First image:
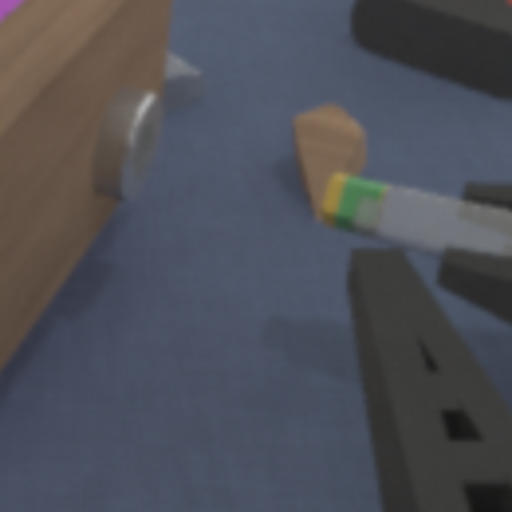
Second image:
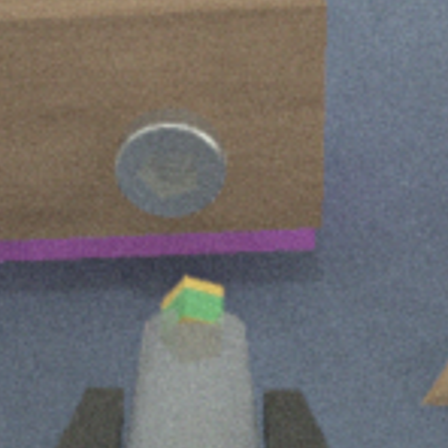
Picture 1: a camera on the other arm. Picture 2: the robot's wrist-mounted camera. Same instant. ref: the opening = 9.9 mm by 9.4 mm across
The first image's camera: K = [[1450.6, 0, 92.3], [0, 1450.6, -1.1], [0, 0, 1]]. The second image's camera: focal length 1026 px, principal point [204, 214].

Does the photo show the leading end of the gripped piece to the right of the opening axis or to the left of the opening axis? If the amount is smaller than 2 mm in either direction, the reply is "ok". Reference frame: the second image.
Right
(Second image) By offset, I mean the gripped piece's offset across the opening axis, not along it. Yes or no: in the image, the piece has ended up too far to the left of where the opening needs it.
No
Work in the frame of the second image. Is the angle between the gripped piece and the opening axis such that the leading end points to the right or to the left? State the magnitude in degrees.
0 degrees
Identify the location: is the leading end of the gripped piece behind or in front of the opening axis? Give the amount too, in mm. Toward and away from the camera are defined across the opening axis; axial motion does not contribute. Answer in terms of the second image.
Behind, 2 mm
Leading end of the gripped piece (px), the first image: [328, 197]
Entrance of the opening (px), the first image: [144, 148]
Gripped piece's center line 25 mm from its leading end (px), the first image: [491, 241]
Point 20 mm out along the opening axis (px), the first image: [266, 181]
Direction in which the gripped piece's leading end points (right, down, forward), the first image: [-0.92, -0.22, 0.31]
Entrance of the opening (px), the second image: [170, 173]
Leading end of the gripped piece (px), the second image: [195, 300]
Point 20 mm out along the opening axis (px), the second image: [166, 248]
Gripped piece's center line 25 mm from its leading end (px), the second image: [193, 437]
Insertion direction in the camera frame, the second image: [0.00, -0.57, 0.82]
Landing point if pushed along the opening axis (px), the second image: [196, 184]
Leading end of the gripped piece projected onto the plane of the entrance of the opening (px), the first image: [151, 149]
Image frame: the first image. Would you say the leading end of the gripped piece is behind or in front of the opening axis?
Behind
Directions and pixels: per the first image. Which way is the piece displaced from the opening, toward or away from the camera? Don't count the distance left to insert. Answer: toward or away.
away
